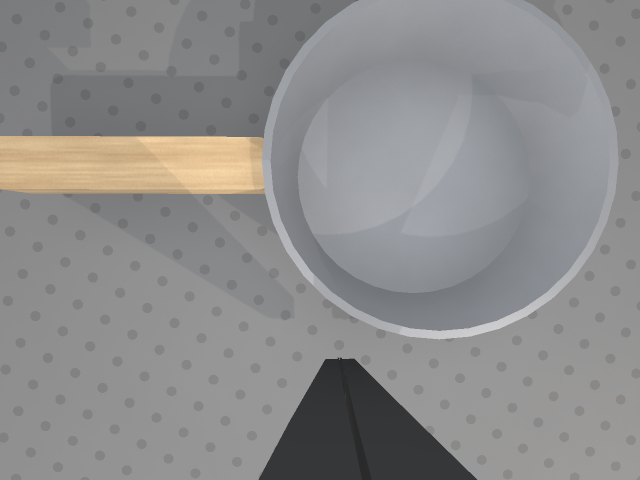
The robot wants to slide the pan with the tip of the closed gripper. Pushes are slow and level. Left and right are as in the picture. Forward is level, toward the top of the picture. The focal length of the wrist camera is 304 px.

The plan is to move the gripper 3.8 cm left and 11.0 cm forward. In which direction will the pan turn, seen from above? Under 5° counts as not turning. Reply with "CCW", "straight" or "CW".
CW

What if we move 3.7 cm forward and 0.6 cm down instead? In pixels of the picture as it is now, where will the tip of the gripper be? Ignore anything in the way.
[338, 286]

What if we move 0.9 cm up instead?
[341, 377]

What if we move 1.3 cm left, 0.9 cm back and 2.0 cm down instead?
[312, 368]
